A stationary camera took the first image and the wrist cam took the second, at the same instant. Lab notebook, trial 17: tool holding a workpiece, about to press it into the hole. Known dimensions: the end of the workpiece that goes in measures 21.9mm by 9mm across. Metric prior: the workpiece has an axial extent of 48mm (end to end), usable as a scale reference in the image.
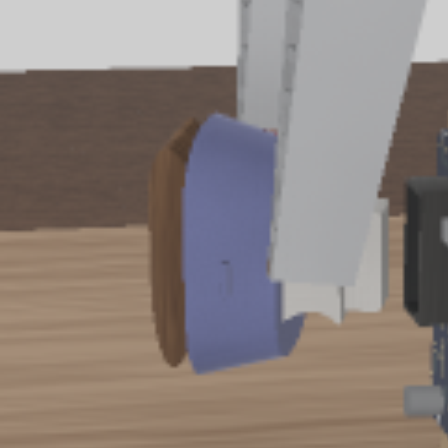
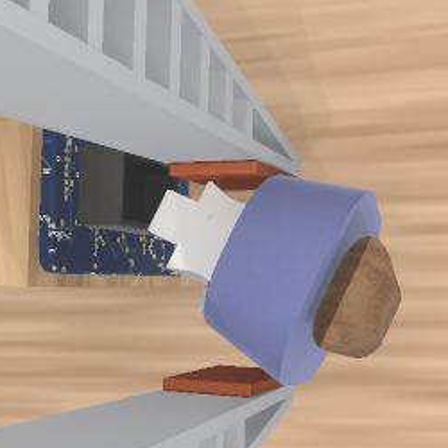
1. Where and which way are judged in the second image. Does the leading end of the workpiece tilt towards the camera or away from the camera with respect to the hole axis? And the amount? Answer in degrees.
Away, 3°
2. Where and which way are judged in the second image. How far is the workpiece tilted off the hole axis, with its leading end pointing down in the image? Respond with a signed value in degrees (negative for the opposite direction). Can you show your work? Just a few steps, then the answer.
Leading end at (176, 221)
30 mm back along its center line: (304, 280)
If it were straight, that would be at (317, 222)
The difference has a component of 58.1 px down in the image
At about 5.01 px/mm, that's 58.1 / 5.01 = 11.6 mm
Its rear end leans asin(11.6 / 30) = 23° that way, so its leading end points up in the image
Final answer: -23
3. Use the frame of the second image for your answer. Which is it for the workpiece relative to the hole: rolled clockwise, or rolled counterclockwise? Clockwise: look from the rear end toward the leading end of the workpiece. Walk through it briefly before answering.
Across its leading end, its midline runs from (166, 239) to (185, 202)
Matched to the hole, that would run from (168, 239) to (184, 202)
So it's rolled about 8° clockwise
Final answer: Clockwise
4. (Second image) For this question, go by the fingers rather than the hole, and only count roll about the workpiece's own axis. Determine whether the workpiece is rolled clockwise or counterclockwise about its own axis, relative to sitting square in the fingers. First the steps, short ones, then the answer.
Across its leading end, its midline runs from (166, 239) to (185, 202)
Square in the fingers, that would run from (168, 239) to (184, 202)
So it's rolled about 8° clockwise
Final answer: Clockwise
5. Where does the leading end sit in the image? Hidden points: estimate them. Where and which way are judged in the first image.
(385, 255)
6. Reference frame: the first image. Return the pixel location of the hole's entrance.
(411, 251)
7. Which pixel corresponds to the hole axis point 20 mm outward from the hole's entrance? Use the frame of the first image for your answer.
(314, 254)
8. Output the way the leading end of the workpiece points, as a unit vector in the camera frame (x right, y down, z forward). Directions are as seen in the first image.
[0.99, 0.06, -0.13]
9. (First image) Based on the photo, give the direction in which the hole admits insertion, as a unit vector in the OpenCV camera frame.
[0.97, -0.02, 0.26]
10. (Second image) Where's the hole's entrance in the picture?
(153, 193)
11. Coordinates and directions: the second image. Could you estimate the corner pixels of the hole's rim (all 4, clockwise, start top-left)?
(126, 155), (177, 174), (176, 226), (124, 215)
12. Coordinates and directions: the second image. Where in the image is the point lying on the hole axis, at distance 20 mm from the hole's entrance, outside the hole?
(246, 193)
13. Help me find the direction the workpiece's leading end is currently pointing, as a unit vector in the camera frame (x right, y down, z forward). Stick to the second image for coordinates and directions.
[-0.89, -0.41, 0.21]
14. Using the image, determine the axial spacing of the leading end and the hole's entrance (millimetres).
4.3 mm
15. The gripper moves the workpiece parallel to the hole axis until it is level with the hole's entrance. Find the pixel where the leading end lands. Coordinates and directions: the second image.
(156, 221)
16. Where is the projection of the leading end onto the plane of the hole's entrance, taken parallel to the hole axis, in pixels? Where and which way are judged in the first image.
(405, 254)
